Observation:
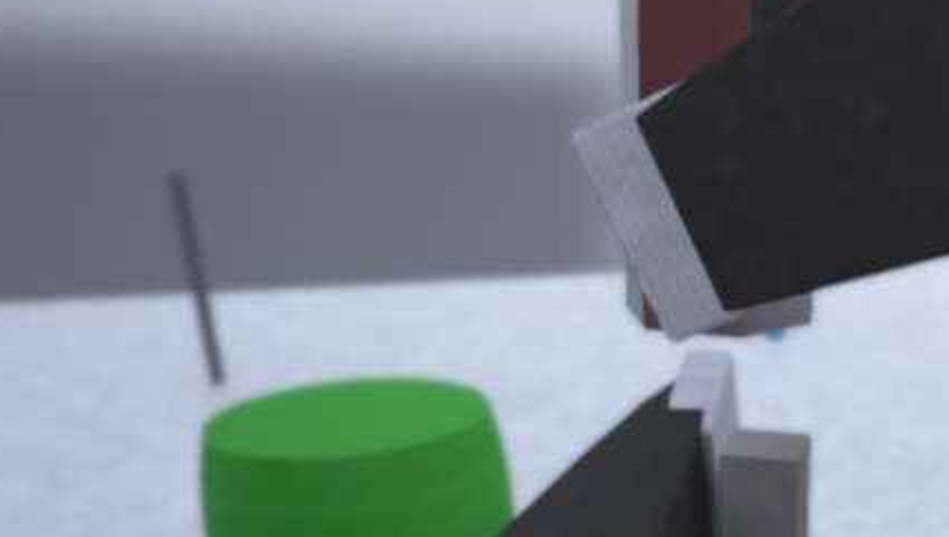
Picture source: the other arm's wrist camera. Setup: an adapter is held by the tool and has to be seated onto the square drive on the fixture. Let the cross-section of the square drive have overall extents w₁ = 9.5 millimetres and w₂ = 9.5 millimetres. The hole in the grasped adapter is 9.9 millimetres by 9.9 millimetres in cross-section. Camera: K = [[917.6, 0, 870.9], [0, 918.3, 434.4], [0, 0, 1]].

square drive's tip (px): (766, 443)
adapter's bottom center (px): (718, 317)
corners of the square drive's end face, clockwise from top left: (737, 427), (812, 433), (798, 461), (716, 454)
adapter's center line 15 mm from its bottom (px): (719, 171)
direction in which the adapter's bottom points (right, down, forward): [-0.06, 0.94, 0.32]
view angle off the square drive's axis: 69 degrees
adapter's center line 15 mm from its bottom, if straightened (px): (716, 171)
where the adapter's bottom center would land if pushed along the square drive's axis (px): (719, 462)
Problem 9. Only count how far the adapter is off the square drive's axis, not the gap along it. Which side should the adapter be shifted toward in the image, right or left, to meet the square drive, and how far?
Right, 5.3 mm
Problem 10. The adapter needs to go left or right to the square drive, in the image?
Right
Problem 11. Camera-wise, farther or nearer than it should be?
Nearer
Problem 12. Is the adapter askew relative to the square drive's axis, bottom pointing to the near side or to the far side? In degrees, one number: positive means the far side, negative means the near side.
-1
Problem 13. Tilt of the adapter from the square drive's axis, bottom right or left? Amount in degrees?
1 degree left
